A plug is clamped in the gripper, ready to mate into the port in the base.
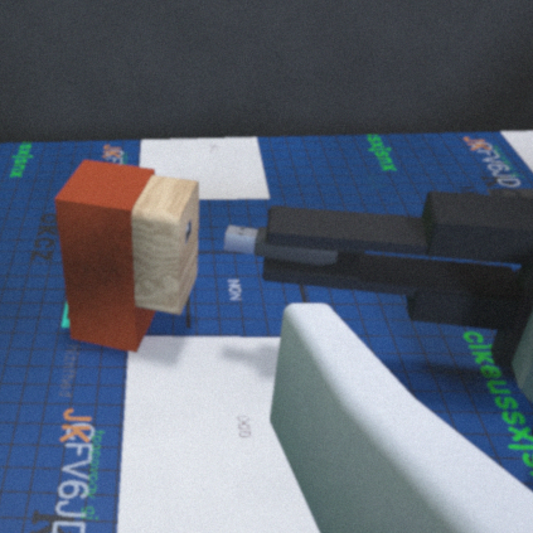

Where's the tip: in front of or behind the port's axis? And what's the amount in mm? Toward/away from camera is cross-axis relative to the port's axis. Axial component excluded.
Unclear from this view: somewhere between 3.0 mm in front and 9.0 mm behind. I'd look again from closer, or from another side.
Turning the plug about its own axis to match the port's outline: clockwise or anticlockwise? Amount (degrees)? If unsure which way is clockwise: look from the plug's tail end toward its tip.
Hard to tell from this view: probably between 24.0° clockwise and 6.0° anticlockwise. I'd look again from closer, or from another side.
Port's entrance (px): (188, 230)
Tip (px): (226, 236)
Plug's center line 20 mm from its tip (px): (277, 244)
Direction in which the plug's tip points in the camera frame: [-0.93, -0.16, 0.33]
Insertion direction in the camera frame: [-0.93, -0.16, 0.33]
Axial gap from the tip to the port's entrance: 15.9 mm
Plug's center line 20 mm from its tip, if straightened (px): (277, 244)
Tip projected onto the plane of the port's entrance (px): (188, 230)
